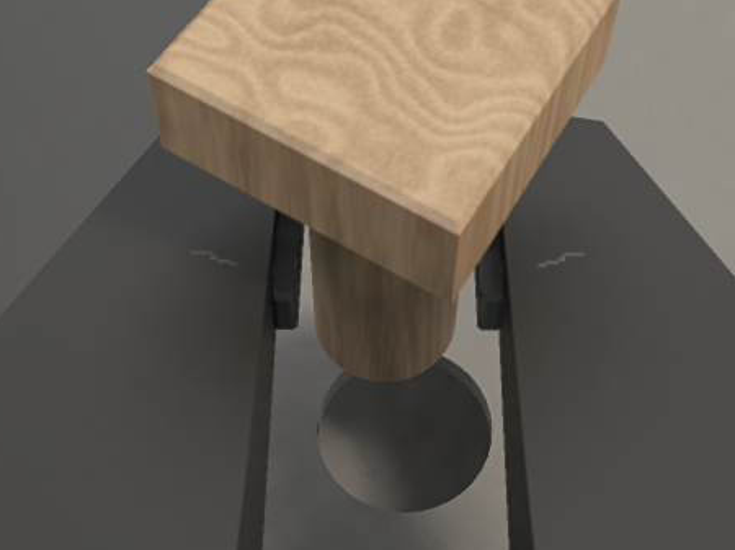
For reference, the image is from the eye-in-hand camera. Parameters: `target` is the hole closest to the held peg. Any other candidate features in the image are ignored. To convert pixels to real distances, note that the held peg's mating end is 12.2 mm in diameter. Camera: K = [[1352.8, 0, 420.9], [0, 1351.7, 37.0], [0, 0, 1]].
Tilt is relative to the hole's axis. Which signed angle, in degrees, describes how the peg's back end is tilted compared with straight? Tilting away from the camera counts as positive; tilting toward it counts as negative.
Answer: -3°

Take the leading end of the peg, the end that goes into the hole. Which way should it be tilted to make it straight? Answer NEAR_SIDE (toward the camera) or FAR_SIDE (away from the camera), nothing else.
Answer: NEAR_SIDE

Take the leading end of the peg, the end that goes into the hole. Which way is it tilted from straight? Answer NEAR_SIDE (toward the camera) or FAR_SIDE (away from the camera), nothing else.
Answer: FAR_SIDE

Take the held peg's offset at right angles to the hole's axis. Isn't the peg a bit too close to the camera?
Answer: No

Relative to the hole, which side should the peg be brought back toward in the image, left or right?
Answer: Right

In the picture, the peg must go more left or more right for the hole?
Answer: More right

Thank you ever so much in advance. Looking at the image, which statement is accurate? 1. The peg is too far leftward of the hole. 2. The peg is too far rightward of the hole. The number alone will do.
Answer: 1
